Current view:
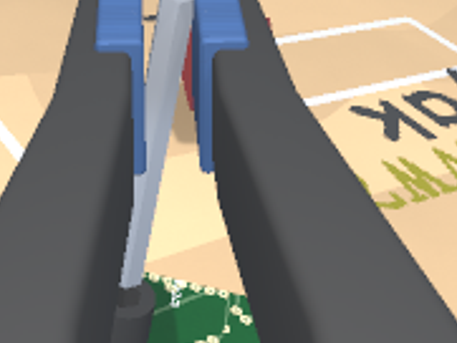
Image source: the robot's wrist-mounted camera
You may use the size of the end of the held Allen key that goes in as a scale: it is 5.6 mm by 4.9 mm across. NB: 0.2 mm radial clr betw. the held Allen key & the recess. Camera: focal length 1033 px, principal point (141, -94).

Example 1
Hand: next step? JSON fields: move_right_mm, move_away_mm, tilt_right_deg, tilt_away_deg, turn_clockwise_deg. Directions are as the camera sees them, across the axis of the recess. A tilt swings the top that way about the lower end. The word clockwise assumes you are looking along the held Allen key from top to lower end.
{"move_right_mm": 0.2, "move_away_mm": 0.0, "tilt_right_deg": 0, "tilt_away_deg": 2, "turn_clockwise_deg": 10}
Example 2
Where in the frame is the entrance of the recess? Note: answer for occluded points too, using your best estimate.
(123, 294)
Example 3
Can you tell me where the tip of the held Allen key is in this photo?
(125, 277)
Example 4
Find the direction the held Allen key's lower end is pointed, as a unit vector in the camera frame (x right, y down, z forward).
[-0.15, 0.92, 0.36]
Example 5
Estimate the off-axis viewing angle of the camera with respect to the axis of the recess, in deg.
50°
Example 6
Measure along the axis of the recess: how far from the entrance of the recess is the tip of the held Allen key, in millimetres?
3.3 mm
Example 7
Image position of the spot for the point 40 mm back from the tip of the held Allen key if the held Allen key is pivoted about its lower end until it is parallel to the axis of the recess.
(166, 58)
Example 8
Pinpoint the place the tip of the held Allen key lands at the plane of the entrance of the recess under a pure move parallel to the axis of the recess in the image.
(122, 294)
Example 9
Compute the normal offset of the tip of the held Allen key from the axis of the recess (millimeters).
0.2 mm
